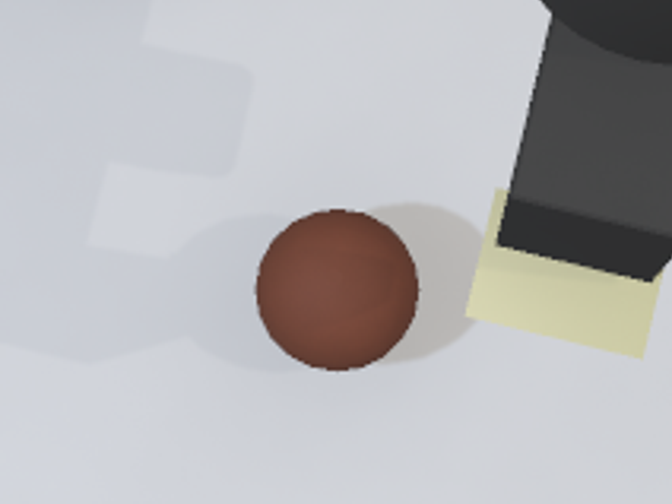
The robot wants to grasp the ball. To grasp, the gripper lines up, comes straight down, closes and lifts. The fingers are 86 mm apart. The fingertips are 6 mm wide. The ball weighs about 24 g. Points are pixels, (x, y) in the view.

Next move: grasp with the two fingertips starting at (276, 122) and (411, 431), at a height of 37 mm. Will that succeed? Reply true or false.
false
